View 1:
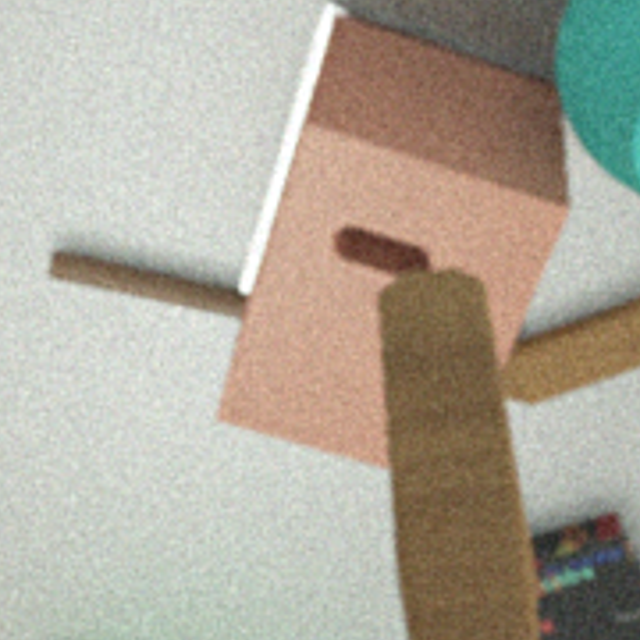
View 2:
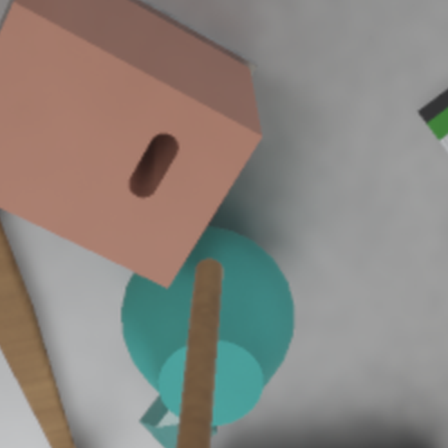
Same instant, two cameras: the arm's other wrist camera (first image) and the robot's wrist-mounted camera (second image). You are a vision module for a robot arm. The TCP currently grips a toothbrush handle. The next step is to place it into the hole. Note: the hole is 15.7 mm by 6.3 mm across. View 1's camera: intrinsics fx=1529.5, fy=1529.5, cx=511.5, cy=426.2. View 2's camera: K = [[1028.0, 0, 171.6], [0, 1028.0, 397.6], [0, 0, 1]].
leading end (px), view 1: [430, 279]
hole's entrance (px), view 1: [381, 253]
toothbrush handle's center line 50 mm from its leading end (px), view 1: [461, 536]
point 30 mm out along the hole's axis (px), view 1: [367, 360]
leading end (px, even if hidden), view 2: [207, 278]
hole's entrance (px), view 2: [153, 166]
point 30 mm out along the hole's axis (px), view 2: [150, 230]
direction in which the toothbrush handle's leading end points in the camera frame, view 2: [0.08, -0.66, 0.75]
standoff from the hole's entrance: 29.3 mm
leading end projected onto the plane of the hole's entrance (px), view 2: [204, 212]
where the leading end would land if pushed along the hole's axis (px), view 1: [437, 179]
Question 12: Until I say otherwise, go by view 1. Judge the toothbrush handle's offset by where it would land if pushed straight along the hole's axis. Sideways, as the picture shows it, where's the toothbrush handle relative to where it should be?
Too far right
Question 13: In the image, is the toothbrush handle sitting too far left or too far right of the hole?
Right
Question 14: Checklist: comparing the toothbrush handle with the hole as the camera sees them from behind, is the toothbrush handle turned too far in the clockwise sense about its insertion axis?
No
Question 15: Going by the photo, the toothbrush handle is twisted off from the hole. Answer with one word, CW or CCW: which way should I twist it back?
CW
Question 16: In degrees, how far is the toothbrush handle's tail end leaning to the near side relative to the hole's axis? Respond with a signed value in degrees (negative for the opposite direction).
-3
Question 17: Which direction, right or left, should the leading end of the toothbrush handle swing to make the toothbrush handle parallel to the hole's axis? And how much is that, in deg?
right, 6°
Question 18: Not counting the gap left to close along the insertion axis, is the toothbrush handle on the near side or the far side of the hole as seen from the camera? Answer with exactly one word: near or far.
near
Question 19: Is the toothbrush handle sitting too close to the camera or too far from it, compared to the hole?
Too close
